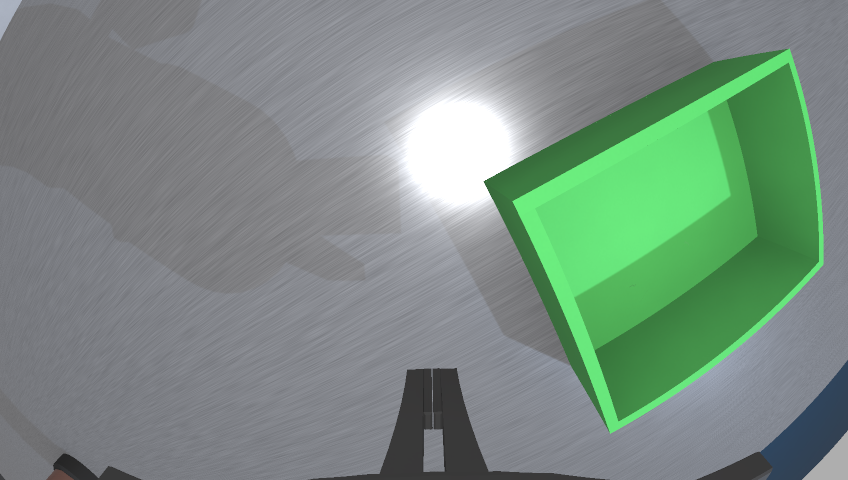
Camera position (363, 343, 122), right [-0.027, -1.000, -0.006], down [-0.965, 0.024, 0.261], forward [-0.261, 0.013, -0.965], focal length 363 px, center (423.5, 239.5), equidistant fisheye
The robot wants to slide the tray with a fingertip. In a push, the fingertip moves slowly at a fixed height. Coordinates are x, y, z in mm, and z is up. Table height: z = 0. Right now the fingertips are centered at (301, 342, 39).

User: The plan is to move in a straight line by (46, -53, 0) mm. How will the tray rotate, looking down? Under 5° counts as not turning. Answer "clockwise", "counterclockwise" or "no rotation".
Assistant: clockwise

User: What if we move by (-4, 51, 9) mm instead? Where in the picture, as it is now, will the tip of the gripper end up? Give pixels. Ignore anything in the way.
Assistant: (253, 397)

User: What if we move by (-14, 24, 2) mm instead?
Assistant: (353, 416)

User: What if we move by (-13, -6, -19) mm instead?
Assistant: (449, 373)

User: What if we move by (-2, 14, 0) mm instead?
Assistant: (382, 381)

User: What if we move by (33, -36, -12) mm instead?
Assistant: (555, 248)

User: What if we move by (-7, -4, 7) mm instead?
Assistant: (448, 408)
